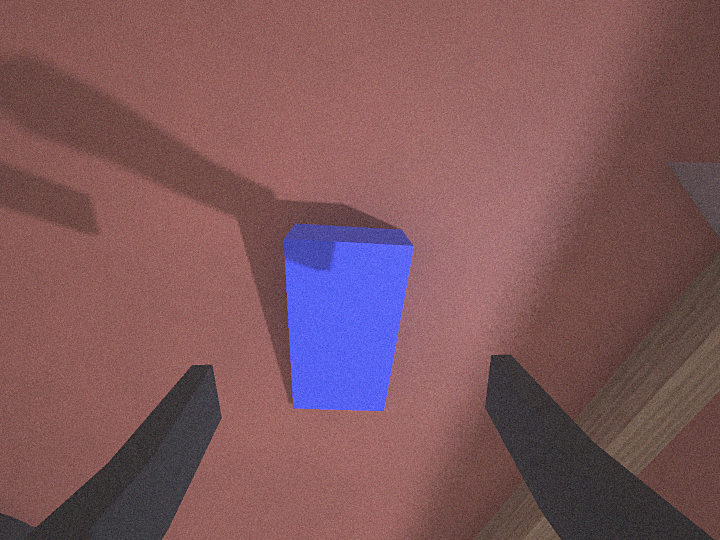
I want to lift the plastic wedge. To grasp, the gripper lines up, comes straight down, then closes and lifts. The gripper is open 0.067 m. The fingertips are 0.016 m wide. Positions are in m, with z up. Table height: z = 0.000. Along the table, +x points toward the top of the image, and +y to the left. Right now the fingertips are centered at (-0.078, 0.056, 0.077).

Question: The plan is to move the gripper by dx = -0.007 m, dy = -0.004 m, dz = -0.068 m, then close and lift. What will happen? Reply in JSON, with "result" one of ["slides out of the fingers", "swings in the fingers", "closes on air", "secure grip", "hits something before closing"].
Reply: {"result": "secure grip"}

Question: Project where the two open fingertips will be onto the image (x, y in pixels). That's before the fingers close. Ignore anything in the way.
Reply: (284, 303) and (436, 299)

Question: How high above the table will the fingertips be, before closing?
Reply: 0.009 m

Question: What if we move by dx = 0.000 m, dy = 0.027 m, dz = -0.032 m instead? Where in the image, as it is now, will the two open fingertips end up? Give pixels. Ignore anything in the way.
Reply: (168, 330) and (370, 324)

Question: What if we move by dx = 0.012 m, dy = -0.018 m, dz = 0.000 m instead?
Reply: (288, 349) and (567, 340)
